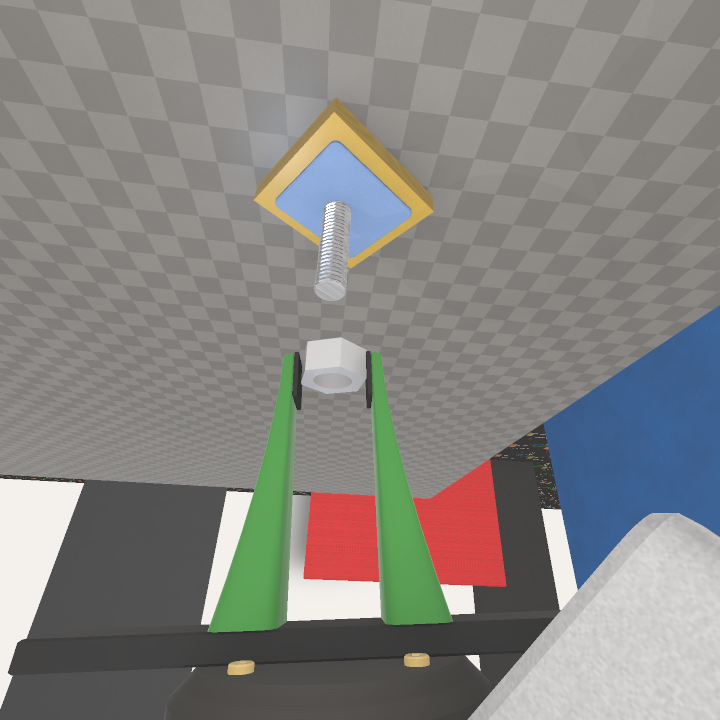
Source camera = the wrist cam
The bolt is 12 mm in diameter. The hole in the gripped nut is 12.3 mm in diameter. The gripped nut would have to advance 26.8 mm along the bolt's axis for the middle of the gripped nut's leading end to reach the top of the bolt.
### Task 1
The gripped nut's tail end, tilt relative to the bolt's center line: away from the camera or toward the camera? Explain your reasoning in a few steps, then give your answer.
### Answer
If it were straight, the gripped nut would be seen about 60° from end-on
It's seen about 62° from end-on
Its tail end leans 62 - 60 = 2° away from the camera, so its leading end points toward the camera
So: Away
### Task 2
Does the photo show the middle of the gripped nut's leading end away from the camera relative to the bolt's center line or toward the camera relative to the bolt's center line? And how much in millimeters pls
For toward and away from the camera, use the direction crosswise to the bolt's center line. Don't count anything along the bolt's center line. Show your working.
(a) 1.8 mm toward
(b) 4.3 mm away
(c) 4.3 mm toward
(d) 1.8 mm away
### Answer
Leading end at (334,353), bolt at (330,291)
Gap along the axis ≈ 26.8 mm
Pushed straight on, it lands at (339,289)
Its miss has a component of 3.2 px toward the camera
Scale that way ≈ 1.75 px/mm
Offset = 3.2 / 1.75 = 1.8 mm
So: a
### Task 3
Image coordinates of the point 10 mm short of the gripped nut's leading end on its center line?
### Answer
(332,380)
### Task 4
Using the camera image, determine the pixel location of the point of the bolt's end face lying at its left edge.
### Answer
(314,290)
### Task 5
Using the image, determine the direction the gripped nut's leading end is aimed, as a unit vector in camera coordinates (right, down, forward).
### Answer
[0.02, -0.89, 0.46]
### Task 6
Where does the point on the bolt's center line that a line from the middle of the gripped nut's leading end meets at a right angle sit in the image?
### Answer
(324,354)
